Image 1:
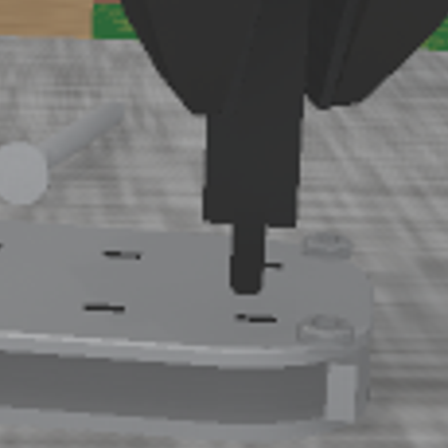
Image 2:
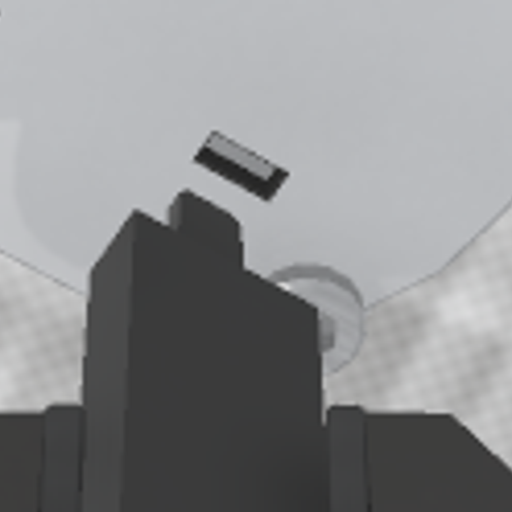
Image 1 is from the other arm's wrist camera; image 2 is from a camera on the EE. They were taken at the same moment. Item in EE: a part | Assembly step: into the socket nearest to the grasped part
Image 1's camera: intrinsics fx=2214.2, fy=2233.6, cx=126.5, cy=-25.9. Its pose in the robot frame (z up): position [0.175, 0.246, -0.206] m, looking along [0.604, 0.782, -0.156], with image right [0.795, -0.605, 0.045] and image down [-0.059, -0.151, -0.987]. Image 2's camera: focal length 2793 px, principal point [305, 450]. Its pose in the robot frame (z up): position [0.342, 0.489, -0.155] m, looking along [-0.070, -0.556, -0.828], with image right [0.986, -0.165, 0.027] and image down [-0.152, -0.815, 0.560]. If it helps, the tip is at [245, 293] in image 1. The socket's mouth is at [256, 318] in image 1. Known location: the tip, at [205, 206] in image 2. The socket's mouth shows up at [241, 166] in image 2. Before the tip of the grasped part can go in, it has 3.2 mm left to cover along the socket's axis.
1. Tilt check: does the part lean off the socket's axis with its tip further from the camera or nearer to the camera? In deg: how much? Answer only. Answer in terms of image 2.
0°
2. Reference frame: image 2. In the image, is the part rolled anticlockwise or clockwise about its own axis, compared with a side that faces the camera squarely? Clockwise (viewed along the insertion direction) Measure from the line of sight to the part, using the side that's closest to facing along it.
Clockwise
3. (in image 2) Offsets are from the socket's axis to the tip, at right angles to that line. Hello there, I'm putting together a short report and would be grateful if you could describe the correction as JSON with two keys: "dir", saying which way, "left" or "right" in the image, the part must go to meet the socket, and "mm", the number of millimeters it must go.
{"dir": "right", "mm": 2}
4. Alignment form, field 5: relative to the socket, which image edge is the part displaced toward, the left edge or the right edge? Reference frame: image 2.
Left edge
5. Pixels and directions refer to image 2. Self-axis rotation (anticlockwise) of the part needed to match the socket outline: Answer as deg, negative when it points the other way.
0
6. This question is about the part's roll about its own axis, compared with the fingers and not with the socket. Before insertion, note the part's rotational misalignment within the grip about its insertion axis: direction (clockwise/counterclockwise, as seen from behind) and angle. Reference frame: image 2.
Clockwise, 32°
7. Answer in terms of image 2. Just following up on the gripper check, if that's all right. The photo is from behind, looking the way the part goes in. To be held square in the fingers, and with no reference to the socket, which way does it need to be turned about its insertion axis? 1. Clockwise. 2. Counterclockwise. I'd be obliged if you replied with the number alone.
2
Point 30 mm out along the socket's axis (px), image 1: [271, 48]
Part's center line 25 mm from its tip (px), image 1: [258, 66]
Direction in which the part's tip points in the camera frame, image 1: [-0.04, 0.99, 0.16]
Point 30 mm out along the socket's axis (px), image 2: [247, 505]
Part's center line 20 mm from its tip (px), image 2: [203, 427]
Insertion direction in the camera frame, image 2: [-0.03, -0.56, 0.83]
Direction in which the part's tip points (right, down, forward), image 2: [-0.03, -0.56, 0.83]
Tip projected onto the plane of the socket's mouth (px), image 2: [205, 176]
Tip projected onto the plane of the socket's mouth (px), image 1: [244, 322]
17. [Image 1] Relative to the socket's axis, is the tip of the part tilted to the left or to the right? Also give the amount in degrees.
0°
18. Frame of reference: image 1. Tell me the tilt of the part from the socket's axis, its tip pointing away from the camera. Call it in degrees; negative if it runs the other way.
0
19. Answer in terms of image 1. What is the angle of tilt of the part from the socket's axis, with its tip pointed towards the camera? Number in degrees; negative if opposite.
0
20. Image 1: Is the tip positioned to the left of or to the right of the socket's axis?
Left
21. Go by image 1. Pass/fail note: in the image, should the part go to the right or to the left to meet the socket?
To the right
